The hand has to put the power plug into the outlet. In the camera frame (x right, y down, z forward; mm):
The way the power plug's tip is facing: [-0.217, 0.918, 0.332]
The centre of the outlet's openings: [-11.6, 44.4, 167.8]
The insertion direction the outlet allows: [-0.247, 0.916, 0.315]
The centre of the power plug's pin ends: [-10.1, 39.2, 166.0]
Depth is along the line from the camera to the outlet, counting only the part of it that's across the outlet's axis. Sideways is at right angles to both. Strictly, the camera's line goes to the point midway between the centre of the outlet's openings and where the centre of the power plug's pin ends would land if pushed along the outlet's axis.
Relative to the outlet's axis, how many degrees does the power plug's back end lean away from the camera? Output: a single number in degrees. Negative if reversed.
-1
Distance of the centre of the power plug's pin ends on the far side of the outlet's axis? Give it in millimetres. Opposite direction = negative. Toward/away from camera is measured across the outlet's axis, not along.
0
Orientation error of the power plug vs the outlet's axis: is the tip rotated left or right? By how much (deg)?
Right, 2 degrees
